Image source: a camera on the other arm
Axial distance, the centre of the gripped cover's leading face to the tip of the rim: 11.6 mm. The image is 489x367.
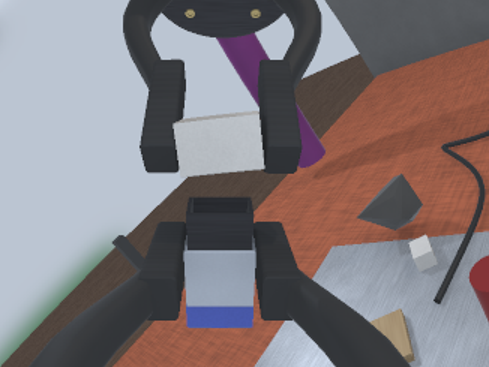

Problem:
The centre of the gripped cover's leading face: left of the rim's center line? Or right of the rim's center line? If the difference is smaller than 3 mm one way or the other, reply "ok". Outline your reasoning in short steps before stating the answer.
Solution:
Leading end at (224, 167), rim at (219, 205)
Gap along the axis ≈ 11.6 mm
Pushed straight on, it lands at (223, 200)
Its miss has a component of 4.0 px right
Scale that way ≈ 3.05 px/mm
Offset = 4.0 / 3.05 = 1.3 mm
=> ok
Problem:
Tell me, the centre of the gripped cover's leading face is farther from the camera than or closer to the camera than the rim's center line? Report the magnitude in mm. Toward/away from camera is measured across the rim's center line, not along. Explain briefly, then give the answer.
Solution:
Leading end at (224, 167), rim at (219, 205)
Gap along the axis ≈ 11.6 mm
Pushed straight on, it lands at (223, 200)
Its miss has a component of 4.5 px farther from the camera
Scale that way ≈ 1.2 px/mm
Offset = 4.5 / 1.2 = 3.8 mm
=> farther, 3.8 mm
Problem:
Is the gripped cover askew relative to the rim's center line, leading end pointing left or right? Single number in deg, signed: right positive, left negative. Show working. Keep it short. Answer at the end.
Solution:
Leading end at (224, 167)
10 mm back along its center line: (220, 137)
If it were straight, that would be at (224, 137)
The difference has a component of 3.8 px left
At about 3.19 px/mm, that's 3.8 / 3.19 = 1.2 mm
Its back end leans asin(1.2 / 10) = 7° that way, so its leading end points right
=> 7
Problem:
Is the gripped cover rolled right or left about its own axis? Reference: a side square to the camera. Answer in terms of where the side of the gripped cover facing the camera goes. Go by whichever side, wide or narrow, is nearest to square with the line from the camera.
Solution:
left
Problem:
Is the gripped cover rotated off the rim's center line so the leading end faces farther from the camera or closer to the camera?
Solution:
closer
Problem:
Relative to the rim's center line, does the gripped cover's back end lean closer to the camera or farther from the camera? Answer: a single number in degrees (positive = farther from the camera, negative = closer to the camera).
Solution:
8
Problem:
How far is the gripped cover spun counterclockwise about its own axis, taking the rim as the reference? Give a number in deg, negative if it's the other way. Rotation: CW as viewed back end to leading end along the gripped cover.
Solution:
-4
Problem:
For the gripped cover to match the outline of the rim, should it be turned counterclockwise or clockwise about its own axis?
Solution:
counterclockwise
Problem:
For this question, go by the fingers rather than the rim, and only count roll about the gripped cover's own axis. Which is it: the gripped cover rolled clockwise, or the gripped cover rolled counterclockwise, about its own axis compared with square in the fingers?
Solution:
clockwise
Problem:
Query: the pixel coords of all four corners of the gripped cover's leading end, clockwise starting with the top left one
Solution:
(189, 166), (262, 158), (264, 169), (180, 177)
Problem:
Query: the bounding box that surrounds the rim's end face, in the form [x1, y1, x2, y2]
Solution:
[185, 197, 254, 214]
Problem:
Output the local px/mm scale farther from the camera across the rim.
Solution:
1.2
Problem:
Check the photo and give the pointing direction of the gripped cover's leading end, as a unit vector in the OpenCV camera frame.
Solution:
[0.12, 0.93, 0.36]
